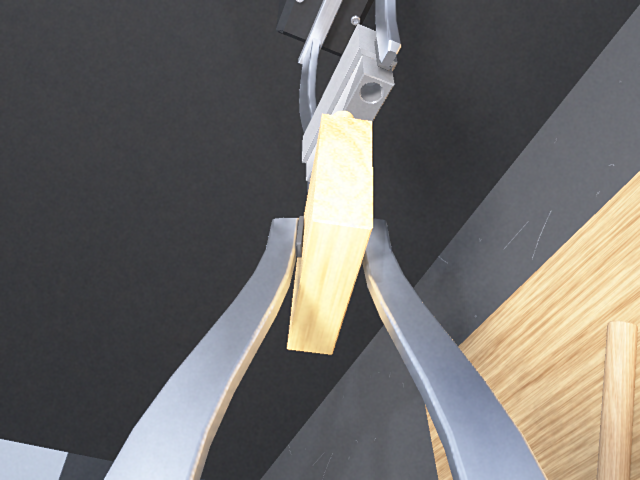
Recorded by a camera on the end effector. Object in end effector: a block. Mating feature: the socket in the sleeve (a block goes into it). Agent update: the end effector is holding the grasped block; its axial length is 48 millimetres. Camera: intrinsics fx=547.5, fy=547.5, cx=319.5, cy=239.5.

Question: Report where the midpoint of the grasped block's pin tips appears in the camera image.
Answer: (332, 169)
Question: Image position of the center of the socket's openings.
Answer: (346, 137)
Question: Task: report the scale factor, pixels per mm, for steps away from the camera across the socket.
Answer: 2.4
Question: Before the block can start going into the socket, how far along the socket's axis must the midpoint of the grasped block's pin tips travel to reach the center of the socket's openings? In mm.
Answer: 24.0 mm
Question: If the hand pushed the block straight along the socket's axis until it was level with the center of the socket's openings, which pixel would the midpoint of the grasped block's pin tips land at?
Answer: (331, 123)
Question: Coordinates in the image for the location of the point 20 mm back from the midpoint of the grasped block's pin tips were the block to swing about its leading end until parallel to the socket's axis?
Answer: (332, 216)
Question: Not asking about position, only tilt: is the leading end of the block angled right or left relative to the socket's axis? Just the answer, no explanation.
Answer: right
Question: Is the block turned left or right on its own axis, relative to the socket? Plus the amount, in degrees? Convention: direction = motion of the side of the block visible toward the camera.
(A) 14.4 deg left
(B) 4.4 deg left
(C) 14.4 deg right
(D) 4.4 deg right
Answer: A
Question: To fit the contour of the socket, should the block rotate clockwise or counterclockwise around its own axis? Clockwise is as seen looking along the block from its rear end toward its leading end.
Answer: clockwise
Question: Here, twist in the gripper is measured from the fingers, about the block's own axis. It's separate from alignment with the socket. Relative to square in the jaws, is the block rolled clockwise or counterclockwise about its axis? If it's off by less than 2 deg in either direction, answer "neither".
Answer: clockwise
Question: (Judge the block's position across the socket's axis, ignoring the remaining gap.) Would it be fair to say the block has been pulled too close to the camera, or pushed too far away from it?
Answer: pulled
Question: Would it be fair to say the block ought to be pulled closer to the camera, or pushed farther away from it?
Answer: pushed
